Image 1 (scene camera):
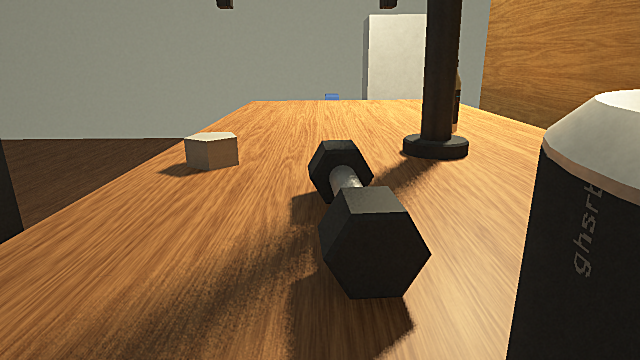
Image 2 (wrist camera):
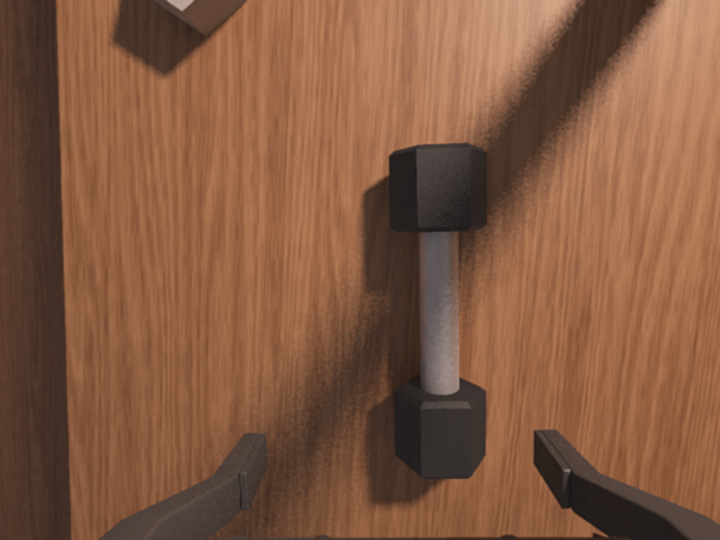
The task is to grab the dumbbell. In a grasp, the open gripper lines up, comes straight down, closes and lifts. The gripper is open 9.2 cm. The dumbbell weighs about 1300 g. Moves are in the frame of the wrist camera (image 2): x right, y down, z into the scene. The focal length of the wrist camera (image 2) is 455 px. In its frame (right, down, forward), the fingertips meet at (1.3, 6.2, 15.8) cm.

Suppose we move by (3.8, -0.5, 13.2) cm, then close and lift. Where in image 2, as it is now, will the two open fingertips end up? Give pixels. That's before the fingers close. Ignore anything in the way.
(368, 360) and (513, 357)

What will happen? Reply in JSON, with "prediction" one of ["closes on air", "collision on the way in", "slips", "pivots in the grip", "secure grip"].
{"prediction": "pivots in the grip"}

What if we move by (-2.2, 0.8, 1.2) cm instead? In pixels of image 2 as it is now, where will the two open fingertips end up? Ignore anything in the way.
(215, 456) and (460, 454)

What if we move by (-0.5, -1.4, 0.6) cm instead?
(256, 404) and (511, 400)

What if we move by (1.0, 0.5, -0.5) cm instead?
(294, 470) and (568, 467)

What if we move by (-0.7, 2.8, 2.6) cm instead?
(262, 492) and (489, 490)
